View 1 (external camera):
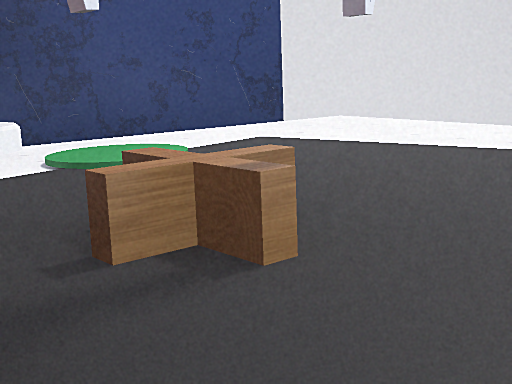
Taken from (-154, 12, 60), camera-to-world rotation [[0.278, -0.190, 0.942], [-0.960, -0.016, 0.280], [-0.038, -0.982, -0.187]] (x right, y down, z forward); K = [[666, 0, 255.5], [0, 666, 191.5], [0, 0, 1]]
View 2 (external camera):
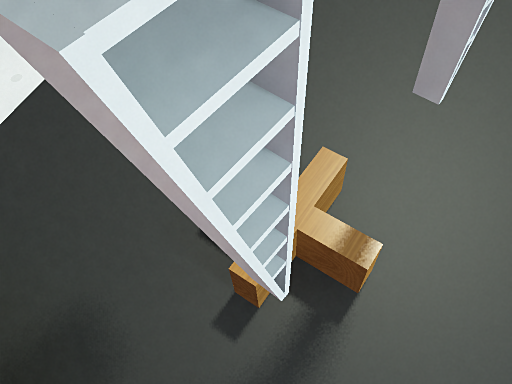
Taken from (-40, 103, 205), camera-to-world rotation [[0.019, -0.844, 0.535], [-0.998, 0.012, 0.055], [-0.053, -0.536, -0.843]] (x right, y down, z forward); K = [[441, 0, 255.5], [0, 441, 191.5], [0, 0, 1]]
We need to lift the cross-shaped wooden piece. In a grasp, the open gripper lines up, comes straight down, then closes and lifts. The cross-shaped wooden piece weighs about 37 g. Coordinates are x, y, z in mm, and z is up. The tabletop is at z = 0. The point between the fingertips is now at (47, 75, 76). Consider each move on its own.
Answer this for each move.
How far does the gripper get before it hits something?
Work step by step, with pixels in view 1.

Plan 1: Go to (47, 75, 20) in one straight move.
Path of the gripper's tip: (239, 13) to (247, 191)
Height above the table: 76 mm to 20 mm
Nothing is in the way.
Answer: All the way

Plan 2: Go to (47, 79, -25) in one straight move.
Path of the gripper's tip: (239, 13) to (242, 322)
Height above the table: 76 mm to -25 mm
After 77 mm, a finger hits the table at (105, 291).
Answer: About 77 mm
